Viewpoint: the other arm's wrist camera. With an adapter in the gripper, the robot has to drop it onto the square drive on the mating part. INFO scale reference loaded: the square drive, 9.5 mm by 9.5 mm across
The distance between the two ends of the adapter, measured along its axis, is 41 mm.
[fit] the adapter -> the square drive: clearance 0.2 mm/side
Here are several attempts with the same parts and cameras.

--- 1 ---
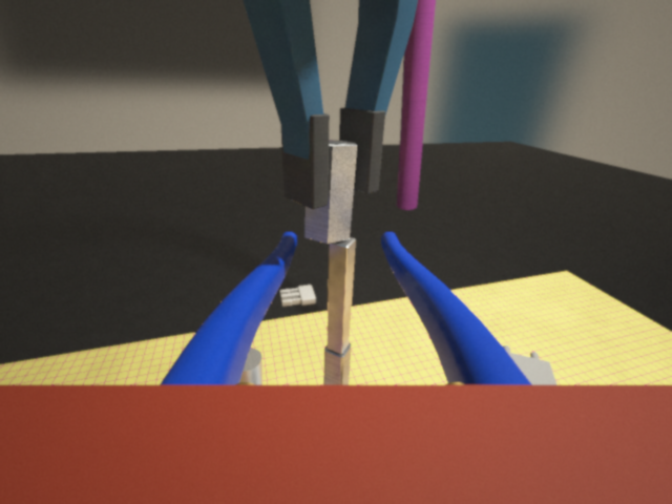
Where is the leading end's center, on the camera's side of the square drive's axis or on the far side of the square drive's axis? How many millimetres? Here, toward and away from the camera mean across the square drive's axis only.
Far side, 4.3 mm
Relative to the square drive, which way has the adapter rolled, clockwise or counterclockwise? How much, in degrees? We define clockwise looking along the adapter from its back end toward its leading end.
Clockwise, 0.5°
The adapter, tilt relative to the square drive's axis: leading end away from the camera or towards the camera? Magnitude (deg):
Towards, 3.4°
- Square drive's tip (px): (342, 240)
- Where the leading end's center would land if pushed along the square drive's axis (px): (326, 235)

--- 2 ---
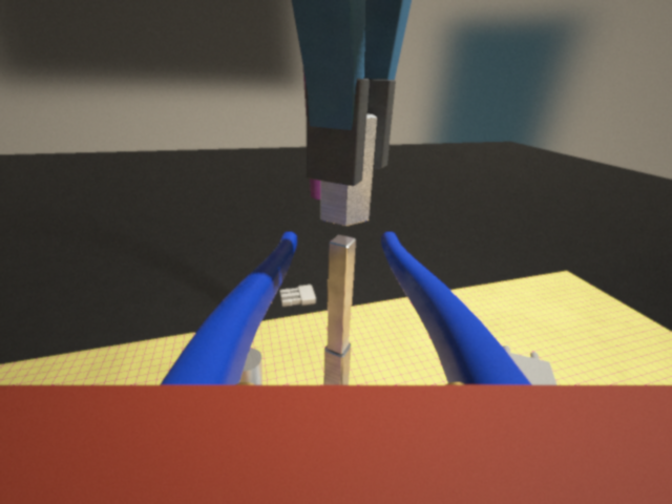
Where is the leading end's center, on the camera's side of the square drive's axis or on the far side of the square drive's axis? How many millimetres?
0.0 mm
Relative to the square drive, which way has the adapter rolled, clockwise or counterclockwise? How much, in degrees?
0.0°
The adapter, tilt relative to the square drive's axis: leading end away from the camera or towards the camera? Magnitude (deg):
0.0°
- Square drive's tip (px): (342, 240)
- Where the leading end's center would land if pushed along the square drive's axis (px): (342, 240)

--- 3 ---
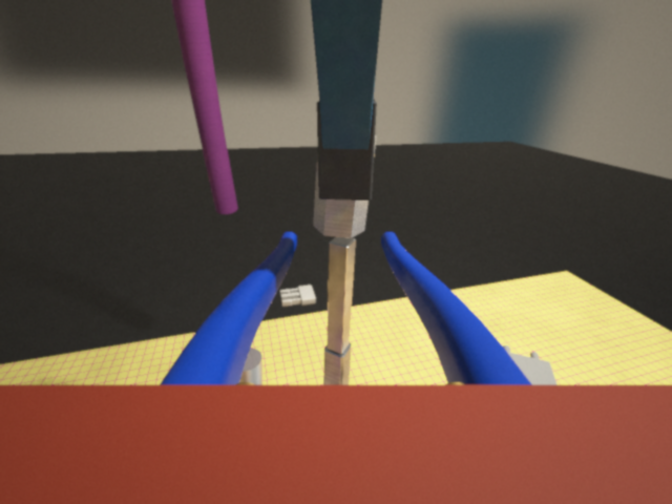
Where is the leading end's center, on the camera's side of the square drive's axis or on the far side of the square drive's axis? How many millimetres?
Far side, 0.8 mm
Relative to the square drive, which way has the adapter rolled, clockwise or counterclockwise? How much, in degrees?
Counterclockwise, 22.7°
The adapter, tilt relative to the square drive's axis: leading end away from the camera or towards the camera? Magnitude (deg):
Towards, 2.5°
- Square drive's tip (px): (342, 240)
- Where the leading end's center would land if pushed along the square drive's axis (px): (338, 239)

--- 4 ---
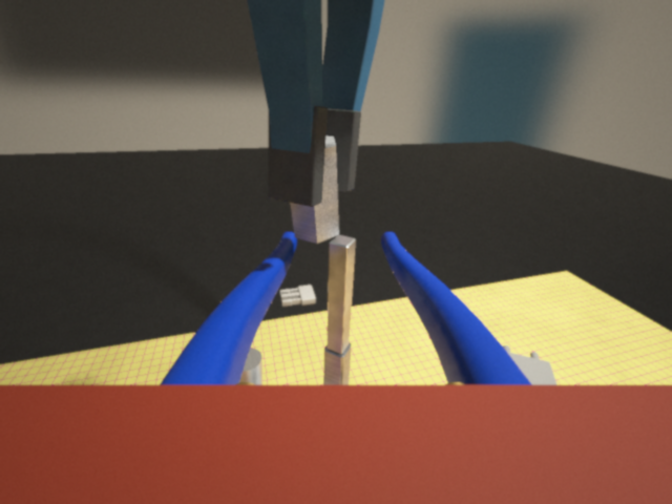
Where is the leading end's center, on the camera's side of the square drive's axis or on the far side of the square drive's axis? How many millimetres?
Far side, 6.1 mm
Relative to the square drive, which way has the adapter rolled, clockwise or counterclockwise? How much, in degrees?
Counterclockwise, 1.2°
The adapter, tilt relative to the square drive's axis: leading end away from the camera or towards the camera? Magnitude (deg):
Away, 7.6°
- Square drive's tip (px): (342, 240)
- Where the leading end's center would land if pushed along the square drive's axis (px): (316, 233)

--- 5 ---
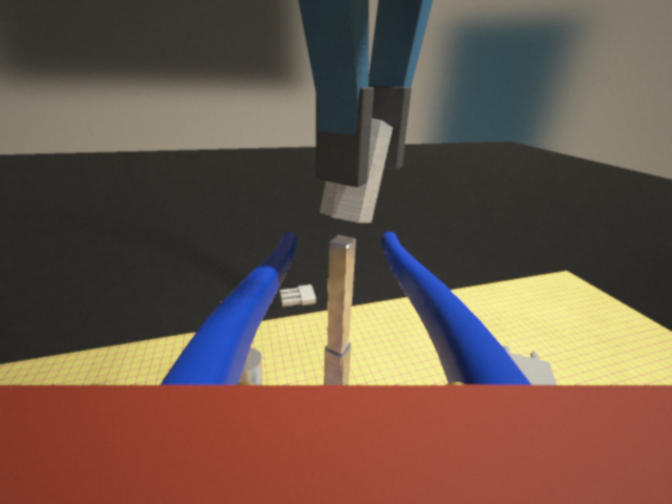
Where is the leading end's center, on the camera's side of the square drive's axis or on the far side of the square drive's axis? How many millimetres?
Far side, 1.2 mm
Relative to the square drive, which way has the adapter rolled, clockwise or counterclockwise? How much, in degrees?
Counterclockwise, 22.1°
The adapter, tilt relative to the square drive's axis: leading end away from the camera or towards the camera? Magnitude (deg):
Towards, 16.8°
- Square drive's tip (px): (342, 240)
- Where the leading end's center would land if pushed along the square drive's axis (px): (344, 239)
